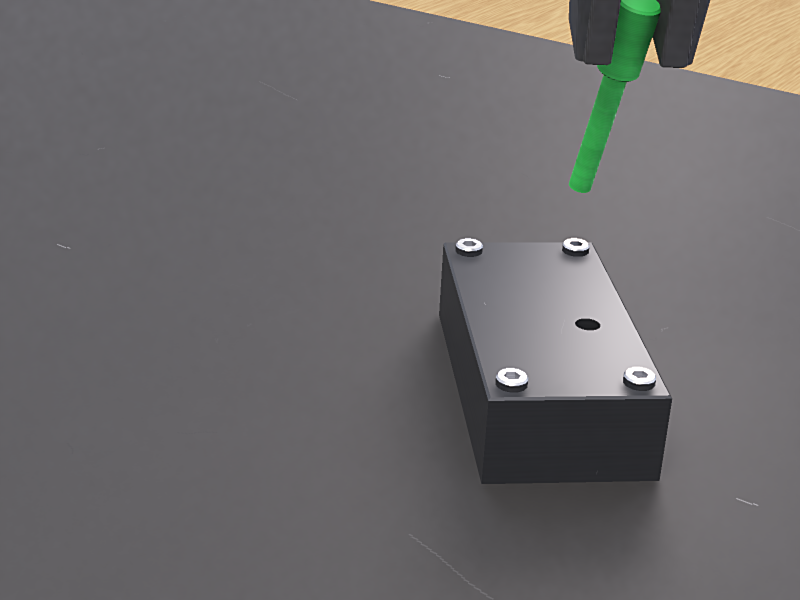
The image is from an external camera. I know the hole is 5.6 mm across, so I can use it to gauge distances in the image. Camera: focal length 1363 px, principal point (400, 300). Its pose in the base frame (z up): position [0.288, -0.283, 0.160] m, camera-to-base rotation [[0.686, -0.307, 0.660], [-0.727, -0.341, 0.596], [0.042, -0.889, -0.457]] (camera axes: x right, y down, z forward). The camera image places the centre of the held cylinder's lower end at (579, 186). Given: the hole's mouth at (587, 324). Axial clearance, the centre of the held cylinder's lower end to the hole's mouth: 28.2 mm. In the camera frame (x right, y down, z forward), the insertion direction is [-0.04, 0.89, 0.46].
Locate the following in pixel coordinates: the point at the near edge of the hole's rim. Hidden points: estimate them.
(587, 330)
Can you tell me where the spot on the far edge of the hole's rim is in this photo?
(588, 318)
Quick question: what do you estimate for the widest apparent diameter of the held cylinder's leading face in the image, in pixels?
23 px
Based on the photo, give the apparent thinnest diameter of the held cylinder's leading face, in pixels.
12 px
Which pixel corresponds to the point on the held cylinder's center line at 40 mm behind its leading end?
(633, 22)
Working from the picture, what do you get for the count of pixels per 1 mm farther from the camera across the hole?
2.1
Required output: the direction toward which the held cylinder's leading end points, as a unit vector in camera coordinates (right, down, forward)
[-0.18, 0.76, 0.63]
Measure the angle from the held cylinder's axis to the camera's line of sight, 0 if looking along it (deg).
58 degrees
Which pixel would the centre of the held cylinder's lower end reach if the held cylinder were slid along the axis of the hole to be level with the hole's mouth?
(567, 301)
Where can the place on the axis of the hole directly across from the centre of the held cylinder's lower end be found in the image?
(602, 205)
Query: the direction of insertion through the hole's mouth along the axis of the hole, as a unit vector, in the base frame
[0.00, 0.00, -1.00]
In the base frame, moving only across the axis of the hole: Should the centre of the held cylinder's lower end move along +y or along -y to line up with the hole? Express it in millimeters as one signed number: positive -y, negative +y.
10
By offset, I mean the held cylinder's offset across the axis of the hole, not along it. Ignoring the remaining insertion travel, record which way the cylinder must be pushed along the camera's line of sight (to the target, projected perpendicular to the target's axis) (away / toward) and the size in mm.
Toward, 10 mm
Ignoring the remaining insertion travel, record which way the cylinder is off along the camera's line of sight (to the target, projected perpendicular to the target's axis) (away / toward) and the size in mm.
Away, 10 mm
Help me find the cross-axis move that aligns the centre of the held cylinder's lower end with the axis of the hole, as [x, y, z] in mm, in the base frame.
[-5.3, -9.7, 0.0]
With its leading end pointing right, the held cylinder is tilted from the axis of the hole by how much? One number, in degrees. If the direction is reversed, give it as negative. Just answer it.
-10
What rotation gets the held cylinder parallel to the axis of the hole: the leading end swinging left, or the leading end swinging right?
Right
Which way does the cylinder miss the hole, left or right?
left
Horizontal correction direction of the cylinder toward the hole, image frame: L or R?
R
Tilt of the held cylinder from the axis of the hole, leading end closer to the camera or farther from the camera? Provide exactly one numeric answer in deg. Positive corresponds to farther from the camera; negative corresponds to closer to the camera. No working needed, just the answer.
11
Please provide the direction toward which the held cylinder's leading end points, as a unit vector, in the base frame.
[0.06, 0.25, -0.97]
